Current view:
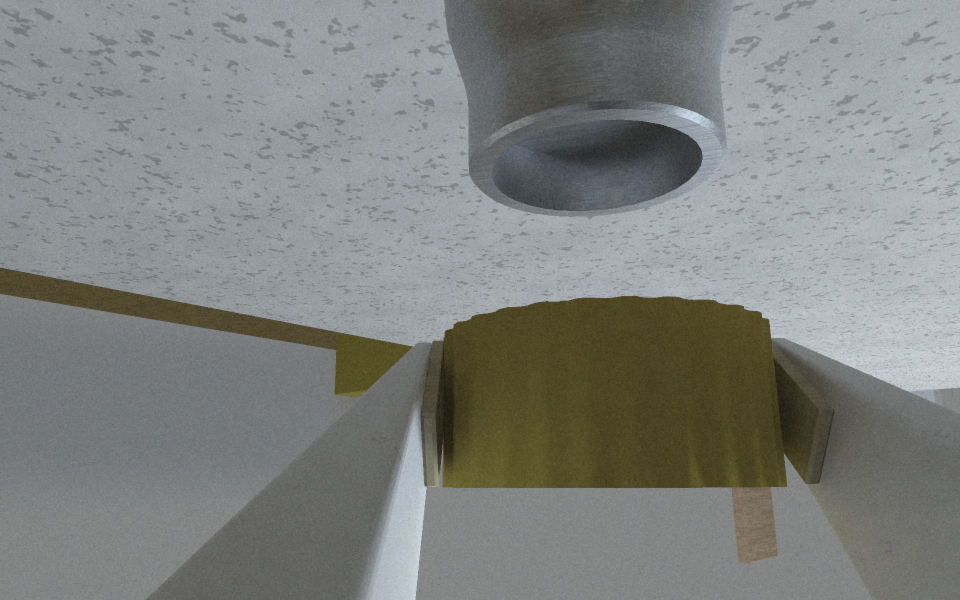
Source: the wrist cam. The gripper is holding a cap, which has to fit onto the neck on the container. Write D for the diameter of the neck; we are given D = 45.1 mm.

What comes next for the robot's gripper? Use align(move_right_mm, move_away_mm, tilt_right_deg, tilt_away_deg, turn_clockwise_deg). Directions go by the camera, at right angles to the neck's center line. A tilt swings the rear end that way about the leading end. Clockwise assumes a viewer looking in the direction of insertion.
align(0.5, -0.1, 0, 0, 0)
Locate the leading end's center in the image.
(600, 336)
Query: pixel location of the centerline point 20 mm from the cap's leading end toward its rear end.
(606, 457)
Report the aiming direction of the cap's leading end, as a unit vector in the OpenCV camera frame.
[0.00, -0.97, 0.24]
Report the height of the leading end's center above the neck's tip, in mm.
30.1 mm
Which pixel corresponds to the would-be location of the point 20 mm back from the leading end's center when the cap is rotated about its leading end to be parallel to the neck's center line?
(606, 457)
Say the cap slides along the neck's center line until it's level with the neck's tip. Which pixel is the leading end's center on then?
(591, 172)
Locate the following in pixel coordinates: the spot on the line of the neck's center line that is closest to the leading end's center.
(603, 336)
